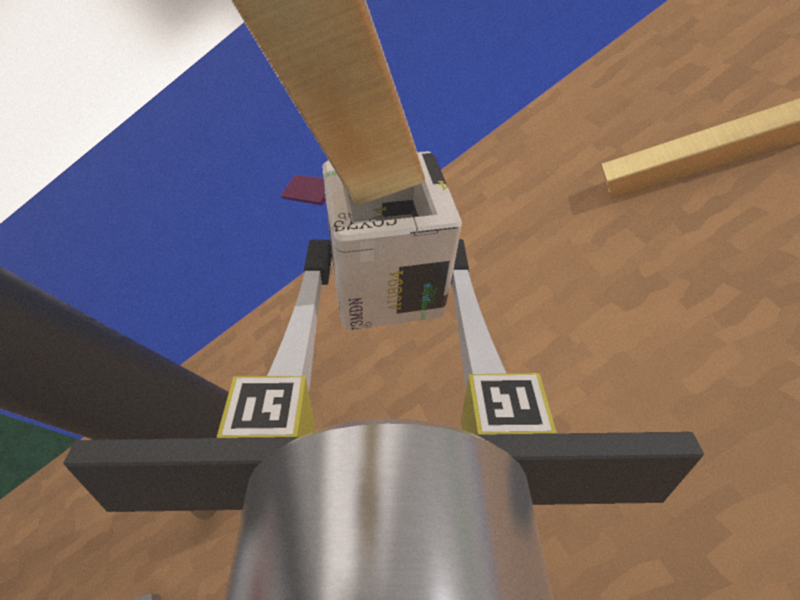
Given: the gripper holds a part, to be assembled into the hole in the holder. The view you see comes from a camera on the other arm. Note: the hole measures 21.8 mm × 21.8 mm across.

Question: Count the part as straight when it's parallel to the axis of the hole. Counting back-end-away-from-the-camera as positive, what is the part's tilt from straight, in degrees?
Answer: -16 degrees
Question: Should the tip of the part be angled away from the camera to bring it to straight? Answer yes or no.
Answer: no
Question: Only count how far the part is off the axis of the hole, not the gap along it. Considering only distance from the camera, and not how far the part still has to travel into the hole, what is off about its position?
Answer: It is too far from the camera
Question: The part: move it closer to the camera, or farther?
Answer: Closer
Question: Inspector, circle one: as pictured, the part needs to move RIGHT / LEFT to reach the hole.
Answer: Right
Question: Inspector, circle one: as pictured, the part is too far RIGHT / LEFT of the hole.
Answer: Left
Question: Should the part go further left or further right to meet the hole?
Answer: right
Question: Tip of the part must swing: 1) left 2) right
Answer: 1
